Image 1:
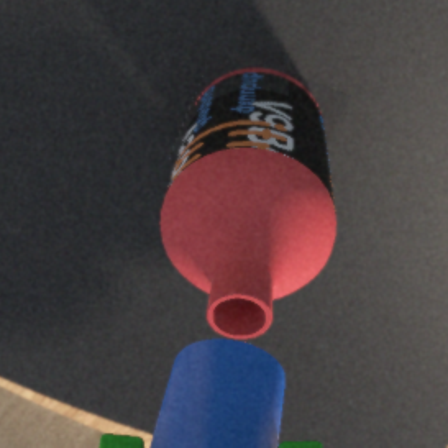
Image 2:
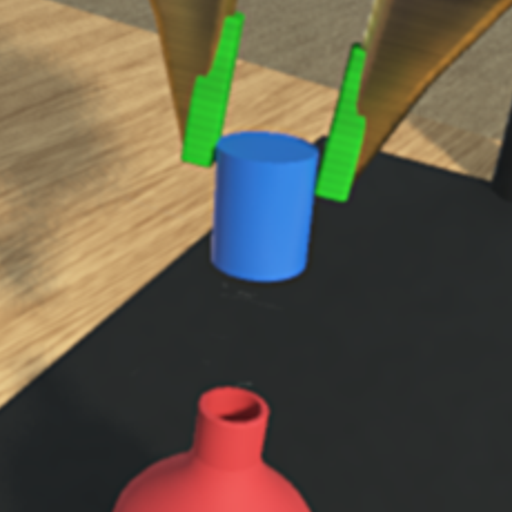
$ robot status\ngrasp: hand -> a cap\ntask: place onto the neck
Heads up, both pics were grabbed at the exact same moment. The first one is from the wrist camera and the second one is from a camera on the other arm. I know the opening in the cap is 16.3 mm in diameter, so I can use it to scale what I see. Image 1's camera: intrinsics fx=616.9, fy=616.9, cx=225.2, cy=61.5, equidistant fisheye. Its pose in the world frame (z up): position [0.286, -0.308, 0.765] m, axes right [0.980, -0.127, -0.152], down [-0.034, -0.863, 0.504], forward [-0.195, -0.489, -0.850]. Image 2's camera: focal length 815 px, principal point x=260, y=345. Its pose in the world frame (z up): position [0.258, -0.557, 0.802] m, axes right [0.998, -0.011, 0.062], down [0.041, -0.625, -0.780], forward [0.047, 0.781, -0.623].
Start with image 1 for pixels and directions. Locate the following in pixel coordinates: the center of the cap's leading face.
x=229, y=373
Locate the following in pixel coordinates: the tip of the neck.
x=239, y=317
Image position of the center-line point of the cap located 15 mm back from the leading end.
x=216, y=439
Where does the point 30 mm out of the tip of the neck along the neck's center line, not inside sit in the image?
x=228, y=418
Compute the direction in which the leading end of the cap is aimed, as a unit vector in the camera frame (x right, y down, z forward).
[0.15, -0.38, 0.91]
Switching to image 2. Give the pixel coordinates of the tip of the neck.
x=233, y=405
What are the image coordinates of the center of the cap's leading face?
x=258, y=260
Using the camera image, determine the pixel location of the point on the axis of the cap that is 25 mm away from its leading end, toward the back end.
x=267, y=148
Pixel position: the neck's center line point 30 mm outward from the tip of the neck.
x=253, y=282
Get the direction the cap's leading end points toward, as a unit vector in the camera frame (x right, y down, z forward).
[-0.08, 0.86, 0.51]
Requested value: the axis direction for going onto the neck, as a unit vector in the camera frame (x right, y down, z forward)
[-0.15, 0.87, 0.47]
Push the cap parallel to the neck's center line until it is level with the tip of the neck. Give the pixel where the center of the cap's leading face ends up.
x=240, y=375
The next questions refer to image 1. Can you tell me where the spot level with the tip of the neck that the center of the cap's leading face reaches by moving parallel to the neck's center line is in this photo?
x=239, y=274
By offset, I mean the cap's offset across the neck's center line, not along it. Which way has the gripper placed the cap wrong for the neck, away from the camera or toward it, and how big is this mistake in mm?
Toward the camera, 13.4 mm.
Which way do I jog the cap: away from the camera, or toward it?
away
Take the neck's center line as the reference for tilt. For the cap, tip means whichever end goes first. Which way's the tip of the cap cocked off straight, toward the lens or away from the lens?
Toward
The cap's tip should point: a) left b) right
a
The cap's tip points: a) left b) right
b
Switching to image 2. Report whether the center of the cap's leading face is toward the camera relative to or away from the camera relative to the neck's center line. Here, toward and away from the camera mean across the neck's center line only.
away
